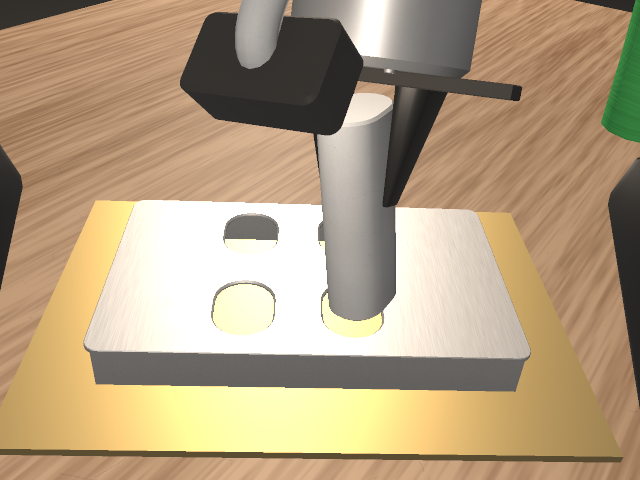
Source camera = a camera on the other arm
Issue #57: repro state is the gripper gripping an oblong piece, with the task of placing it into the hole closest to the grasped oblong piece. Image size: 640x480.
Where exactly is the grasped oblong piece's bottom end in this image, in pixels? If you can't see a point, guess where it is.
(362, 298)
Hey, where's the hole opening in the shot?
(351, 308)
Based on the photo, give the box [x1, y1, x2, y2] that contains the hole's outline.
[322, 284, 382, 336]
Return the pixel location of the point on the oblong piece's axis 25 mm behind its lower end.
(361, 255)
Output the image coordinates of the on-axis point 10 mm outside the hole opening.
(353, 293)
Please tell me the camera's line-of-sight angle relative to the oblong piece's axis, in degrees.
54.1
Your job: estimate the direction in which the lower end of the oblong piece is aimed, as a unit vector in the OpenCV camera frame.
[0.06, 0.86, 0.51]
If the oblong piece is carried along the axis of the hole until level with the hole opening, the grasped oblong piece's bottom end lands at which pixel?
(361, 312)
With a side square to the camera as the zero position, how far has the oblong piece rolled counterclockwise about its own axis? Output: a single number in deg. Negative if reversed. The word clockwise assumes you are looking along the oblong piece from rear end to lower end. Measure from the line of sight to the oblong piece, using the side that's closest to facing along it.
-29.6
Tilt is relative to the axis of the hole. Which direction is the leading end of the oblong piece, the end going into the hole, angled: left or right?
right
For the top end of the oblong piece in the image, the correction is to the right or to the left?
right
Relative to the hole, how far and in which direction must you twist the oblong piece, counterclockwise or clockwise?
Twist it 32.8° counterclockwise.
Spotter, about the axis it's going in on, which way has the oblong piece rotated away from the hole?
Clockwise
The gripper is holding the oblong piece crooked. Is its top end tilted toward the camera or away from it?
away
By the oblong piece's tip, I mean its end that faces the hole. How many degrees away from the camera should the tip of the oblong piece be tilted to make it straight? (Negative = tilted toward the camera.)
3.3°
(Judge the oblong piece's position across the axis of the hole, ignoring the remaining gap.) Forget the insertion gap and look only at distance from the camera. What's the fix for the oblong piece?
Move it away from the camera.
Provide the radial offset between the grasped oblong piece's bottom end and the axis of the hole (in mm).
5
